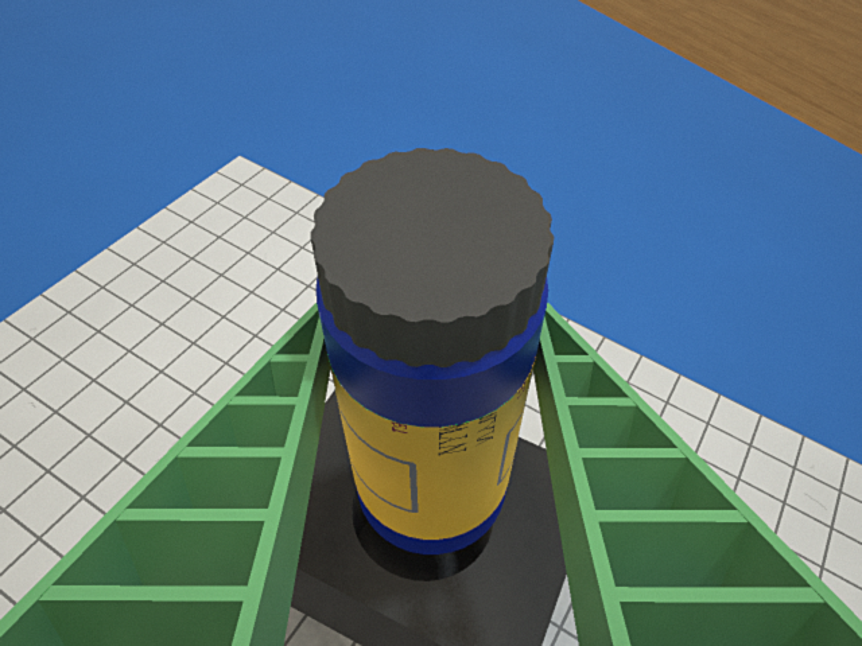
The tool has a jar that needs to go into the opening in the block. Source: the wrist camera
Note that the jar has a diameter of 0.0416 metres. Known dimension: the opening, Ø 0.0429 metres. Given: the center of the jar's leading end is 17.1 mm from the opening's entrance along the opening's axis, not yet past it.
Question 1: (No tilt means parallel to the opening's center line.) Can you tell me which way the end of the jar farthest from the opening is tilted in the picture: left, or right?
Left
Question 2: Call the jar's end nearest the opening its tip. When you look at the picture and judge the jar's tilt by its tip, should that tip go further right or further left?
The tip should go further left.
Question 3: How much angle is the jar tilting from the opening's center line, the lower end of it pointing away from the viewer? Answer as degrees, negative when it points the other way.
4
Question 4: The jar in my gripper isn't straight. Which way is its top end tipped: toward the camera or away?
Toward the camera.
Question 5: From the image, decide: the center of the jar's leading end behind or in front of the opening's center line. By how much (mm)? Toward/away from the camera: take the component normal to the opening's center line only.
0 mm
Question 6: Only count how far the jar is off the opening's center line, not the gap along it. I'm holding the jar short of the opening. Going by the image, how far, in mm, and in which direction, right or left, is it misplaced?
1 mm, right
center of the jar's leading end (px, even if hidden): (431, 483)
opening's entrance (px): (423, 509)
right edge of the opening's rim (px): (493, 522)
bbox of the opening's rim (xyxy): [352, 447, 493, 580]
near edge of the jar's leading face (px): (420, 548)
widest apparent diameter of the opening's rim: 142 px
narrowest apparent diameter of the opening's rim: 133 px
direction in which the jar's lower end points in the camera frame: [0.00, 0.60, 0.80]
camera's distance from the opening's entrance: 21.3 cm
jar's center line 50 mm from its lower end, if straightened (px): (450, 381)
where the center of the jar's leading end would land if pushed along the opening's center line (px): (426, 509)
